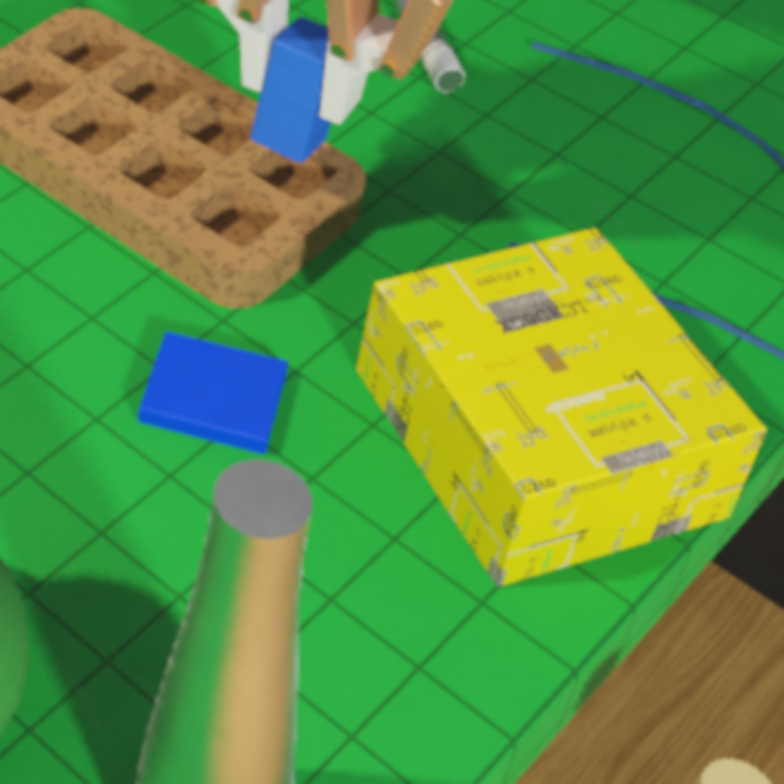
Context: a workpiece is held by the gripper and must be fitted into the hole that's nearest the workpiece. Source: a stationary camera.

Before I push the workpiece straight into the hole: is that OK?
No. Tilt the workpiece's top 4° left and 6° toward the camera, pivoting on its tip. Turn it 9° clockwise, as seen from its top. Shift the workpiece 2.9 mm right and 8.8 mm away from the camera. Then push it straight in.
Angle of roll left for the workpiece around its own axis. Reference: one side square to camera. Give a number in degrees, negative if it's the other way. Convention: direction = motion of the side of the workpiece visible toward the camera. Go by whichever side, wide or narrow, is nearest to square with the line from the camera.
19
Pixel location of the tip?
(288, 138)
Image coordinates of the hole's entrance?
(293, 169)
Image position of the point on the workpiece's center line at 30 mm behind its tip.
(309, 56)
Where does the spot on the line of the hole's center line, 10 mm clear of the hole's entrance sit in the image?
(297, 145)
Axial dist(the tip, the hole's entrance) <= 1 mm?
no
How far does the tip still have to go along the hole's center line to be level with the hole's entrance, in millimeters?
19.7 mm
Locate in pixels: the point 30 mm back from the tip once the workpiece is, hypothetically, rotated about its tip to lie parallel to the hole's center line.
(300, 60)
